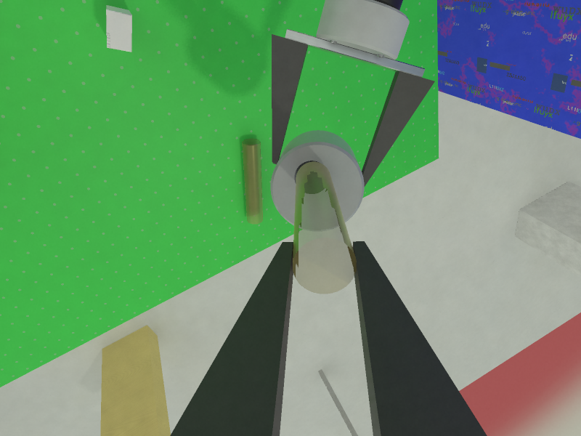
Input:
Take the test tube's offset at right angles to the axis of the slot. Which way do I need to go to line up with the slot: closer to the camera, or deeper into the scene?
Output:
Deeper into the scene.
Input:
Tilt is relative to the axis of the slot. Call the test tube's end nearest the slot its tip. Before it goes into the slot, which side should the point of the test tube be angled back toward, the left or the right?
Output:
It should be angled back toward the right.
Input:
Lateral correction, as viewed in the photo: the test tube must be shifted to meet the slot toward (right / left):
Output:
Left
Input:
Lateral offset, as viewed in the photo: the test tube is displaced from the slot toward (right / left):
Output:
Right
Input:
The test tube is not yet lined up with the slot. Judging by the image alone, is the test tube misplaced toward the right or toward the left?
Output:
Toward the right
